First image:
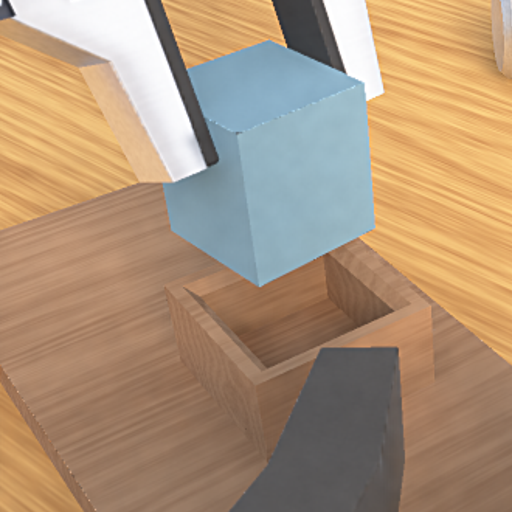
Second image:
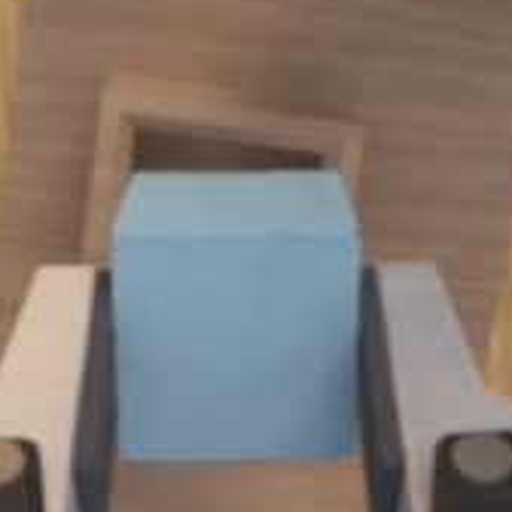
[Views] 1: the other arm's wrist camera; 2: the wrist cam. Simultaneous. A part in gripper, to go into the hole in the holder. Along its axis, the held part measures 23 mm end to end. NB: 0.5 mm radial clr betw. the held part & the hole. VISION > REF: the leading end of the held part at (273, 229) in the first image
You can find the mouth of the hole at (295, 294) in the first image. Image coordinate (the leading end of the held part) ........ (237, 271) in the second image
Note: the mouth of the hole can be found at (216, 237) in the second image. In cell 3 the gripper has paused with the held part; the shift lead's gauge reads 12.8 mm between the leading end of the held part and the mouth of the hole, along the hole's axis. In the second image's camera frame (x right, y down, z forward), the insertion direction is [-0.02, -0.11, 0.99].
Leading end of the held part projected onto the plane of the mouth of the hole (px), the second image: (233, 240)
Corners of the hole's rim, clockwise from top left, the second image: (133, 129), (326, 156), (296, 339), (109, 314)
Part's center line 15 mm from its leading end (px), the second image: (236, 319)
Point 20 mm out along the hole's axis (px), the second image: (218, 288)

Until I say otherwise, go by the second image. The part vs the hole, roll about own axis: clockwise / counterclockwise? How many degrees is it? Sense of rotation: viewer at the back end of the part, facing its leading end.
9.0° counterclockwise

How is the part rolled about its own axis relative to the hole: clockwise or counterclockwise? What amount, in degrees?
9.0° counterclockwise

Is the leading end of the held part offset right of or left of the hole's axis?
Right

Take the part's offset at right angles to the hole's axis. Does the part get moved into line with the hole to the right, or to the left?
left
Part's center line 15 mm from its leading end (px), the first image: (261, 137)
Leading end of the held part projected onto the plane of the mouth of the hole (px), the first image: (283, 299)
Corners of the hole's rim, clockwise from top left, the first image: (198, 287), (320, 238), (394, 302), (266, 360)
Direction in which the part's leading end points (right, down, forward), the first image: [0.00, 0.81, 0.59]

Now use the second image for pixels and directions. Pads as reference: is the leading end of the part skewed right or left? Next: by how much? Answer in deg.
0.3° right
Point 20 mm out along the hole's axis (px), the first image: (280, 183)

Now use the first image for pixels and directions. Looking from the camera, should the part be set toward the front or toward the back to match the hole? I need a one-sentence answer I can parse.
It should be set toward the back.

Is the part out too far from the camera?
No
